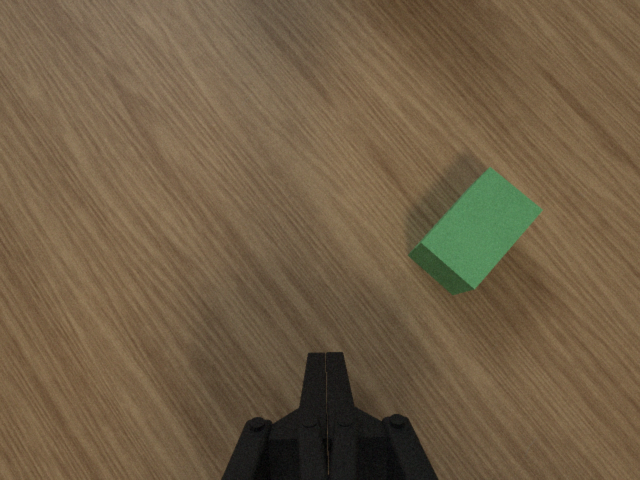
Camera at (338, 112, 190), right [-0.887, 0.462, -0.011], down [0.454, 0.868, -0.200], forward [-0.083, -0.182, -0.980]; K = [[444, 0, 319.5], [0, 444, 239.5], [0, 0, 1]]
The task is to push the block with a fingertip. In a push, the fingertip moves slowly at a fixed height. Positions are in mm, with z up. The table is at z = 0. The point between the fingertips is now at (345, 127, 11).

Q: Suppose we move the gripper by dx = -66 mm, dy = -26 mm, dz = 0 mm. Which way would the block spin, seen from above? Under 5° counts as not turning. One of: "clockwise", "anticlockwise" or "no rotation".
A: clockwise

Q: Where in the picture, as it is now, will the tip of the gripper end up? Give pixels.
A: (439, 240)

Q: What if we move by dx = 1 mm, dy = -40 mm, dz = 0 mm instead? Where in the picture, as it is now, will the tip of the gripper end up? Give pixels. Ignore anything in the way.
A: (277, 285)

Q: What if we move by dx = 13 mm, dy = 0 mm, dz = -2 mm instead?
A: (297, 390)

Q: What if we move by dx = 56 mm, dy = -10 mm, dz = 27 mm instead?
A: (158, 440)

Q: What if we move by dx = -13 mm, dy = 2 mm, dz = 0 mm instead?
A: (357, 364)
